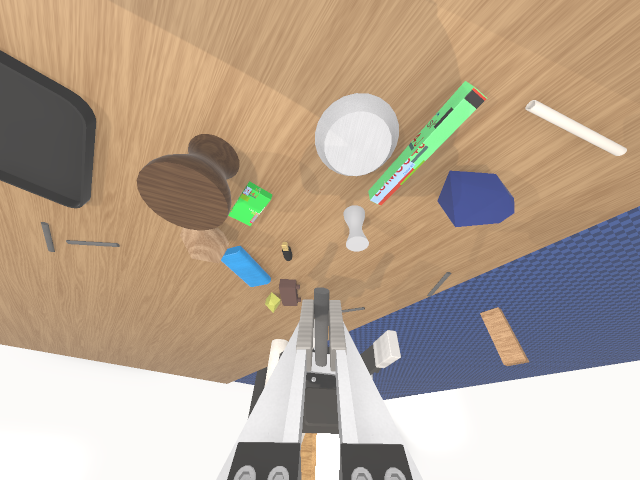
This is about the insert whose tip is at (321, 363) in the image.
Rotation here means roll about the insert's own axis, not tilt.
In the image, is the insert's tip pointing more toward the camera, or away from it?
away

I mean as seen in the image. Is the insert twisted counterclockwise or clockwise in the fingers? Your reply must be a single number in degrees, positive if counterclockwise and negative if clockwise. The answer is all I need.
-8
